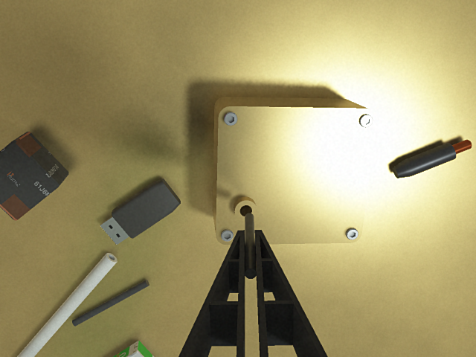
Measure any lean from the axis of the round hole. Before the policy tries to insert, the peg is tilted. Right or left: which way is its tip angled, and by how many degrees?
Right, 7 degrees
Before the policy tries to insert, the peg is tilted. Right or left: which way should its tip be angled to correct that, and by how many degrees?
Left, 7 degrees
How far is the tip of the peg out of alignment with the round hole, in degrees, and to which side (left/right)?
7 degrees, right
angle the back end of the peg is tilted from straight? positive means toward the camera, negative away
+2°
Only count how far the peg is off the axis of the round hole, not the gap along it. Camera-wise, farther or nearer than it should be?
Nearer
